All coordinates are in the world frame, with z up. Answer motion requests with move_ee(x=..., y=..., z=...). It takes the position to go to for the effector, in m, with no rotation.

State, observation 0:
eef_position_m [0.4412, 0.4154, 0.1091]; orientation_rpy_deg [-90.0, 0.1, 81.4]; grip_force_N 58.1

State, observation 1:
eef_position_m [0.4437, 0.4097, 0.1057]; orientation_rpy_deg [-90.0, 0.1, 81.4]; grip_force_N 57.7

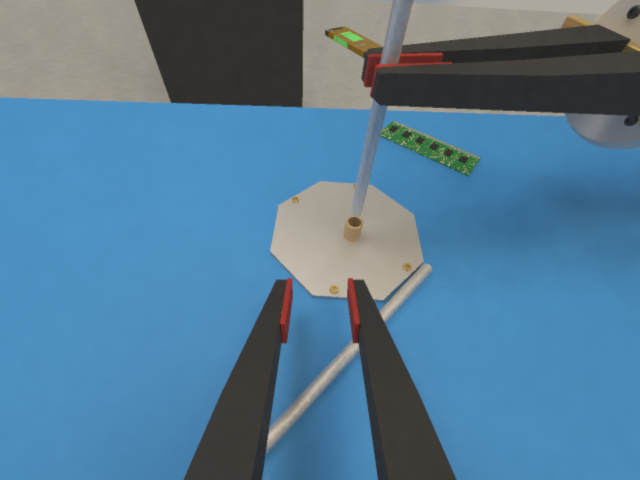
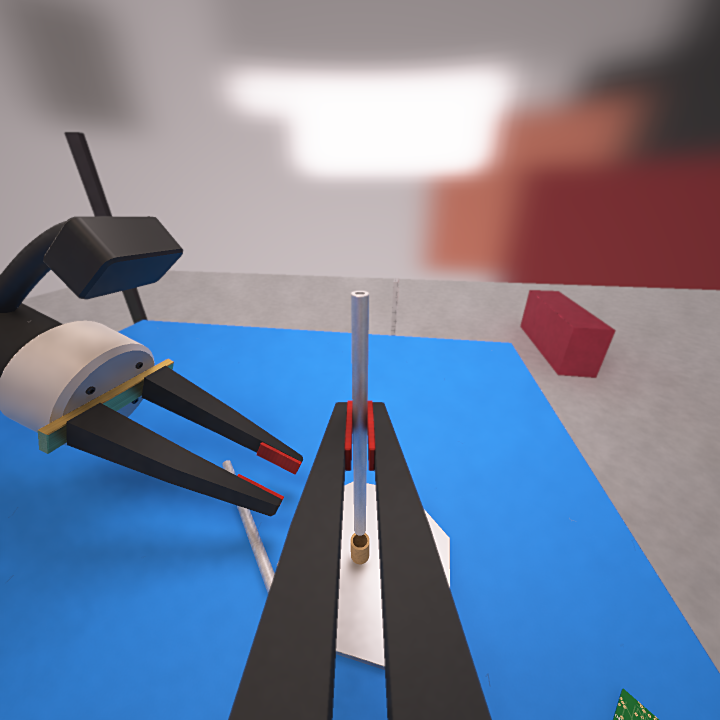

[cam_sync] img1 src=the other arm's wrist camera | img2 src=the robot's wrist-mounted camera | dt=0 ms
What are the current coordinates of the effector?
[0.4437, 0.4097, 0.1057]
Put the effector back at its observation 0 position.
move_ee(x=0.4412, y=0.4154, z=0.1091)
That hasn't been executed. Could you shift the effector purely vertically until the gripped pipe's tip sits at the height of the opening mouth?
move_ee(x=0.4437, y=0.4097, z=0.0967)
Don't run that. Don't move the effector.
move_ee(x=0.4437, y=0.4097, z=0.1057)
